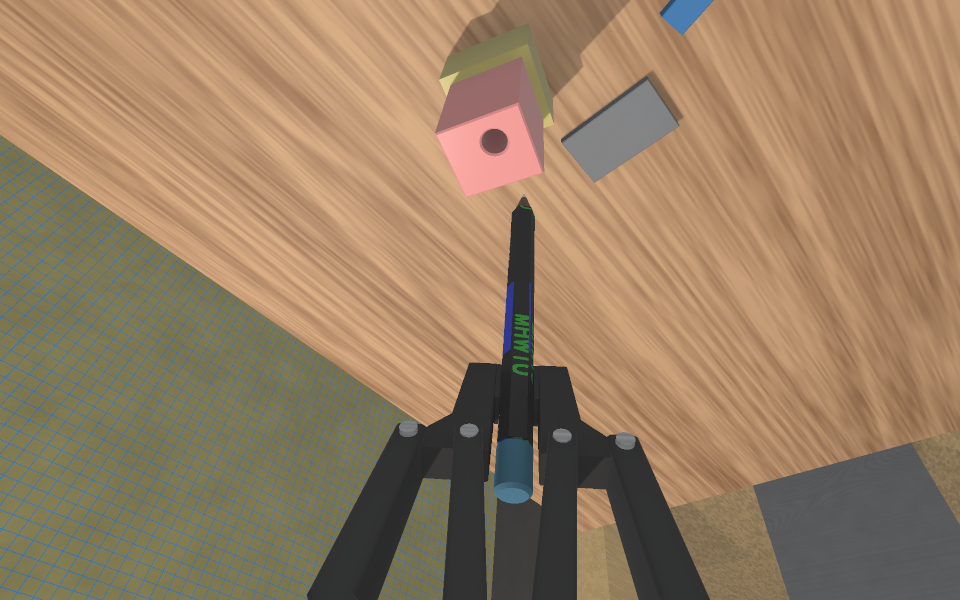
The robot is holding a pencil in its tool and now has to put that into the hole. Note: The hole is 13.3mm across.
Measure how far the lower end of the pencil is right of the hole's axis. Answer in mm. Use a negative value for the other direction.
16.1
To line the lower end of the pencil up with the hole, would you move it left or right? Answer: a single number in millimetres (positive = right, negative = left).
-16.1
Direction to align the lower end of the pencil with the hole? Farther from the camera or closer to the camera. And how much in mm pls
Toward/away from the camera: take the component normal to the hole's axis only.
6.0 mm closer
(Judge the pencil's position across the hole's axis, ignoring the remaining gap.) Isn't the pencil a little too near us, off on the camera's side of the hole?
No
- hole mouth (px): (494, 142)
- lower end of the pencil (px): (524, 195)
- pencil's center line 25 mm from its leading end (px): (522, 226)
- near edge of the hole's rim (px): (495, 129)
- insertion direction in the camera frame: [0.08, -0.67, 0.74]
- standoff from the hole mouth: 38.2 mm
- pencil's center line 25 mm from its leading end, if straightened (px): (522, 226)
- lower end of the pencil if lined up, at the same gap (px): (489, 180)
